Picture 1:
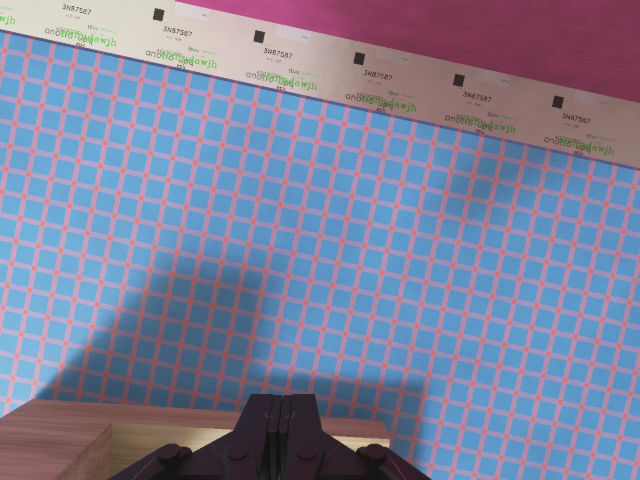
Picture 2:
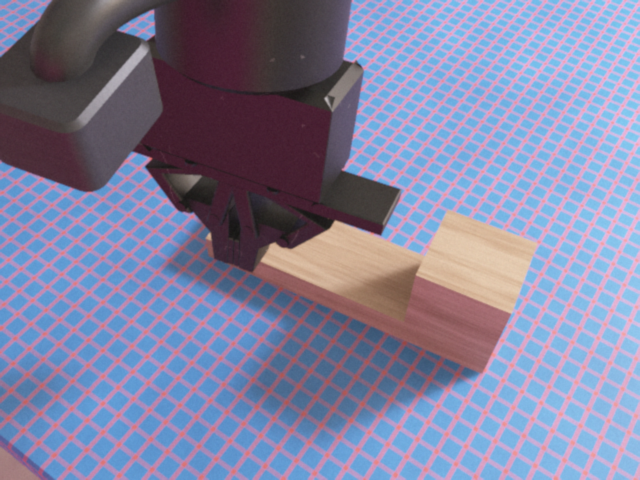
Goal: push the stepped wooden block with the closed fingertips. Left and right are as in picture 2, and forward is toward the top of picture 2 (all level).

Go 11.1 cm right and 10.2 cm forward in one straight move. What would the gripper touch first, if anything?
Nothing
